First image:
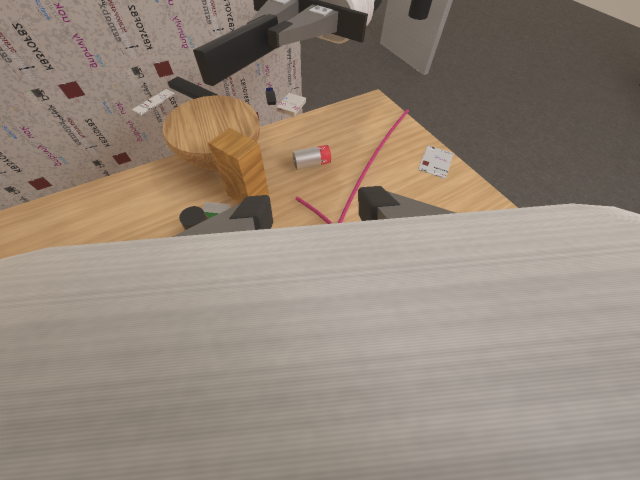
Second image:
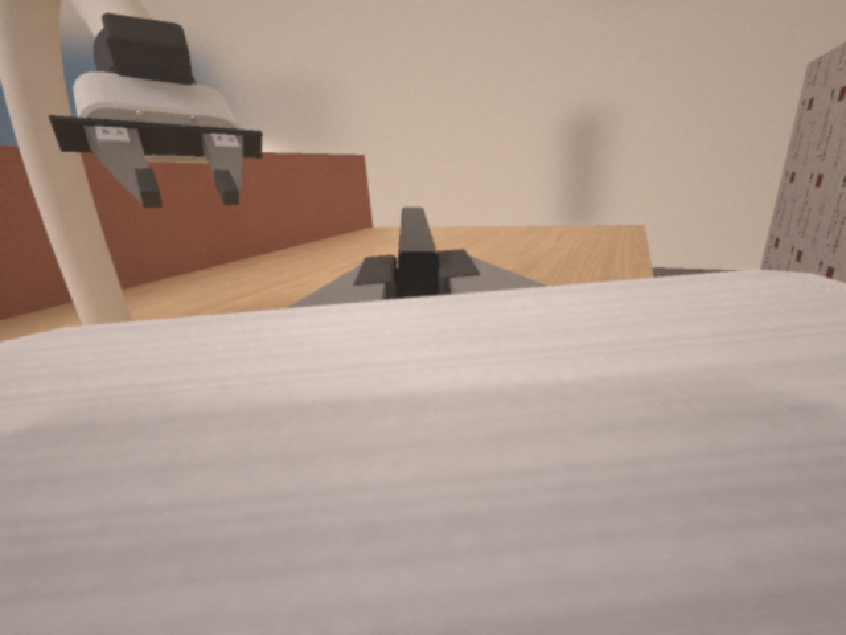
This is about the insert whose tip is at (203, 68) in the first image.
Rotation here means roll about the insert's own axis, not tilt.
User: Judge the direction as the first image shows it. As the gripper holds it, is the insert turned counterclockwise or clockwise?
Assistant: Counterclockwise
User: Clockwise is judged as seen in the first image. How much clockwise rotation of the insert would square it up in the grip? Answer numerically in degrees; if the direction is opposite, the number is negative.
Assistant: 5
